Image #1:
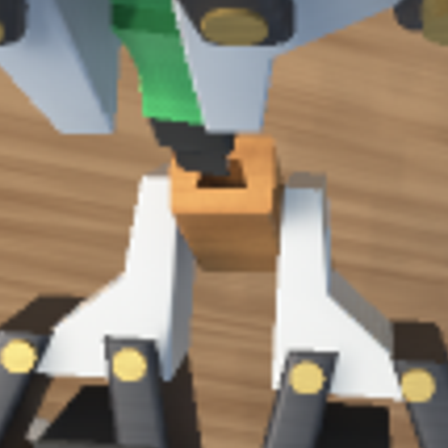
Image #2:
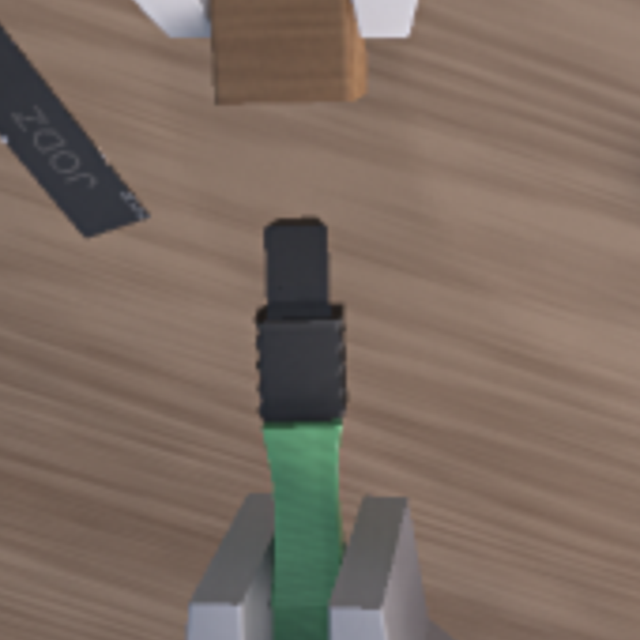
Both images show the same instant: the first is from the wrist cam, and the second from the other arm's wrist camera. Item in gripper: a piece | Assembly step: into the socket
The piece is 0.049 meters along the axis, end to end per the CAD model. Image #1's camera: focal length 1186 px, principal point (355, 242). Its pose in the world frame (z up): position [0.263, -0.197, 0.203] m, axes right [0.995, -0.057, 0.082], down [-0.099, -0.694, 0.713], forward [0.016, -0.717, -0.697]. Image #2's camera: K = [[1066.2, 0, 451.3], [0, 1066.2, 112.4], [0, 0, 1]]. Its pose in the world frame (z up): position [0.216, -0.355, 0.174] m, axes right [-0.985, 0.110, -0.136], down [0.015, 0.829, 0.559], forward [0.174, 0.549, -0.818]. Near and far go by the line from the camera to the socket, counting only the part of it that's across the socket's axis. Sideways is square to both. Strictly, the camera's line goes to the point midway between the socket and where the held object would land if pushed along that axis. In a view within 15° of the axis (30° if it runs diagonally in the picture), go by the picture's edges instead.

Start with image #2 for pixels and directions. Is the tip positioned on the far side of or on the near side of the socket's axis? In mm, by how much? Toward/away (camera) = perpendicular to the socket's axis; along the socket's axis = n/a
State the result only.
2.4 mm to the near side

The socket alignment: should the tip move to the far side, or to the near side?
Far side

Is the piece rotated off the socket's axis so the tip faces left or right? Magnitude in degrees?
0°

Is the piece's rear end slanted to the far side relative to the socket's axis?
Yes

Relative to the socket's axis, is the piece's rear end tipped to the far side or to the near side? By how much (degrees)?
2° to the far side
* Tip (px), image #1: (207, 160)
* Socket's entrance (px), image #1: (221, 174)
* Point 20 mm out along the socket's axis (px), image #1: (200, 115)
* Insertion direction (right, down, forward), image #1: [0.01, 0.28, 0.96]
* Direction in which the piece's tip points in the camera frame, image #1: [-0.01, 0.31, 0.95]
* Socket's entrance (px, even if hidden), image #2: (294, 98)
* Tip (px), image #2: (296, 221)
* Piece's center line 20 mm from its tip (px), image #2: (304, 415)
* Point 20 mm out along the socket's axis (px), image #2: (303, 295)
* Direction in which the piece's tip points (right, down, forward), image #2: [-0.02, -0.99, -0.14]
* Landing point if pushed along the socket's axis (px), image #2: (291, 100)
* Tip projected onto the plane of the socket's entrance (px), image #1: (219, 192)

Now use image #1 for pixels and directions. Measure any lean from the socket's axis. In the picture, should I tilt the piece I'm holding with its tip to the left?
No
